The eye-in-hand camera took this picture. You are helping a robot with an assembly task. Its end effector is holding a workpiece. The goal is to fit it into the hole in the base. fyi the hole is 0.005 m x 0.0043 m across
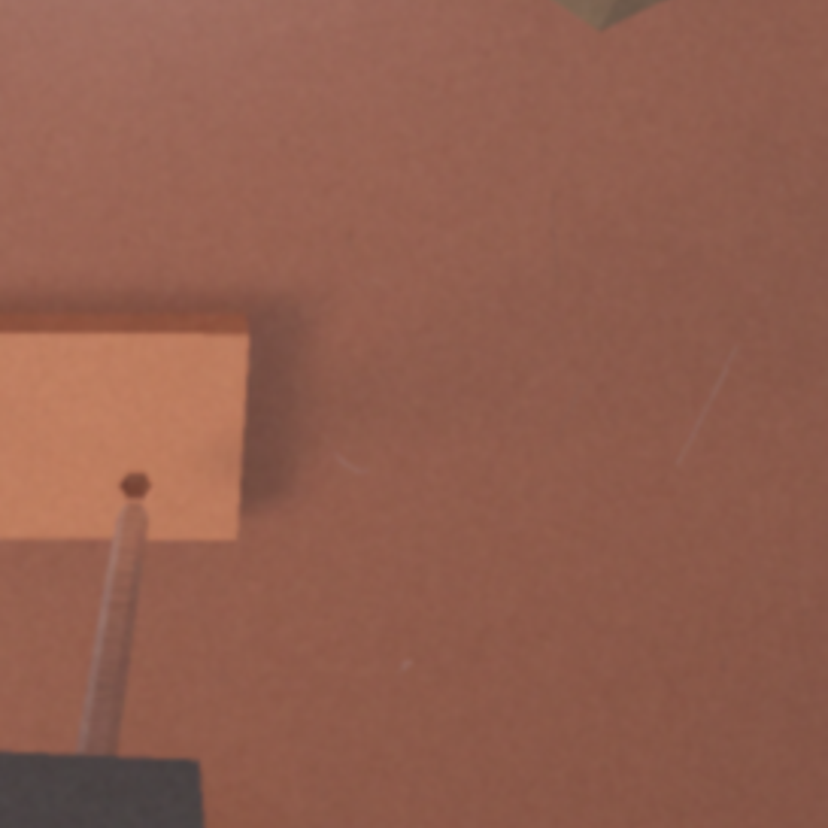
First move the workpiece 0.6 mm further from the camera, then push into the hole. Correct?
Not yet. Swing the workpiece's rear end 4° to the right, pivoting on its tip. Roll it 3° anticlockwise, as seen from its rear end. Then make that move, and guide it straight in.

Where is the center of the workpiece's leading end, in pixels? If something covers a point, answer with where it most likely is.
(133, 515)

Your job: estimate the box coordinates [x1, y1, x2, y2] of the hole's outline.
[121, 474, 152, 499]

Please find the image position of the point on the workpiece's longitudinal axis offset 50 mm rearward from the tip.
(101, 722)

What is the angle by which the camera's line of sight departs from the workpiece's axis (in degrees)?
29°

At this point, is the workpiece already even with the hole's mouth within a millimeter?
No

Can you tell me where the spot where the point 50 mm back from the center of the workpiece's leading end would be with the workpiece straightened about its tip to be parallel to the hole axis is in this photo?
(133, 729)

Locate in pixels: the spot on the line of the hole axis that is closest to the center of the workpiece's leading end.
(136, 519)

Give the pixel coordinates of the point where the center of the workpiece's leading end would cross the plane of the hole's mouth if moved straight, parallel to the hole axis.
(133, 483)
